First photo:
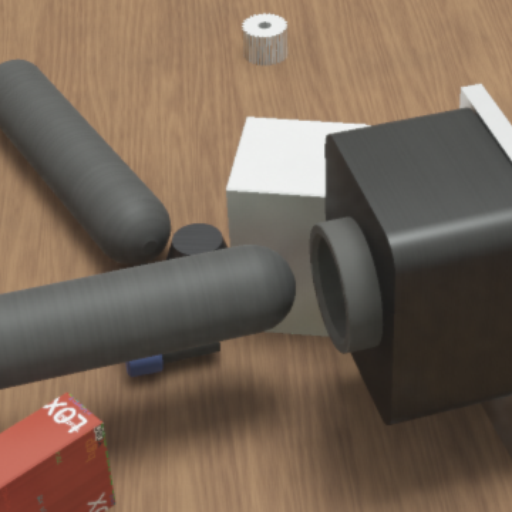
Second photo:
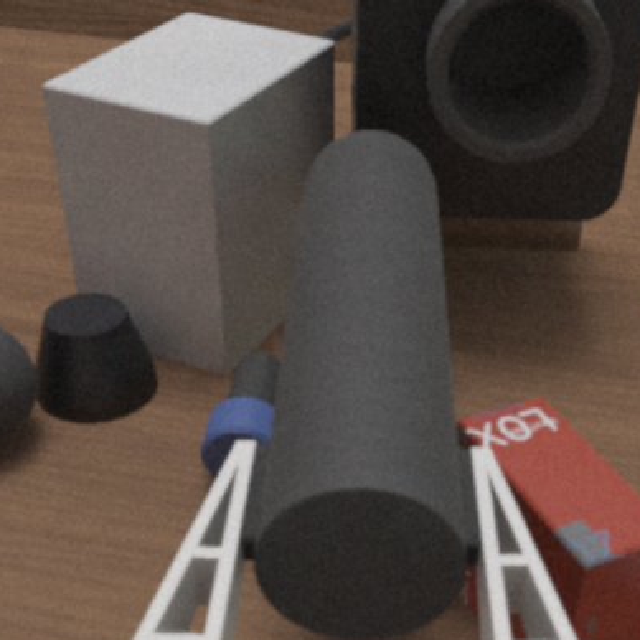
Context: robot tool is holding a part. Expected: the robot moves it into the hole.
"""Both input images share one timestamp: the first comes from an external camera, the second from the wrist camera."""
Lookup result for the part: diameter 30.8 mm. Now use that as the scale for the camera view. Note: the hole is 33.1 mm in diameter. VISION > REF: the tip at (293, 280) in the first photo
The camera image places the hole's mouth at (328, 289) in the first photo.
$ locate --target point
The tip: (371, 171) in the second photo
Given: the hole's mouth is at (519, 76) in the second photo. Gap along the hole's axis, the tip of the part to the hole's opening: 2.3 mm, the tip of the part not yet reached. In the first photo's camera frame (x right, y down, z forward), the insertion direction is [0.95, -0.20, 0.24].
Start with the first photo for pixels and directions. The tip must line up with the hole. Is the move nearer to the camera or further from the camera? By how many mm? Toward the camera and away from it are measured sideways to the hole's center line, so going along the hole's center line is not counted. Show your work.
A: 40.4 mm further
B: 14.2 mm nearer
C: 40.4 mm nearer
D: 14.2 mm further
The first photo: tip at (293, 280), hole at (328, 289)
The second photo: tip at (371, 171), hole at (519, 76)
Let g be the gap along the axis, d the offset away from the first photo's camera, and s the offset downward in the first photo
s ≈ -5.4 mm
In the first photo it looks 11.2 mm out along the axis: 0.98 g + 0.22 d = 11.2
In the second photo it looks -39.6 mm across the axis (right is positive): -0.93 d + 0.37 s = -39.6
Solving: g = 2.4 mm, d = 40.4 mm
Answer: C
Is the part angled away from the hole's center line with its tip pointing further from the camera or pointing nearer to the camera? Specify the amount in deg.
0 degrees
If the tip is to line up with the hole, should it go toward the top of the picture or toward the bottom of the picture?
down
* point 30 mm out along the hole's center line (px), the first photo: (237, 308)
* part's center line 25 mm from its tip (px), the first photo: (223, 294)
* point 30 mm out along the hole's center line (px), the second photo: (533, 128)
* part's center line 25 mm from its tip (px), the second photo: (370, 219)
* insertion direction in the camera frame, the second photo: [0.00, -0.64, 0.77]
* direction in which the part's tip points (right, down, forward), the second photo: [0.00, -0.63, 0.78]
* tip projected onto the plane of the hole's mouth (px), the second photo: (371, 167)
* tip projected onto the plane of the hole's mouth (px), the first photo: (299, 278)
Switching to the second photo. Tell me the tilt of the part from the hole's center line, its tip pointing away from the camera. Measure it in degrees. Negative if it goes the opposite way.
0
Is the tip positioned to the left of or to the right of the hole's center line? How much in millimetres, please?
36.9 mm left
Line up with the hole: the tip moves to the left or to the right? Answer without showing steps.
right
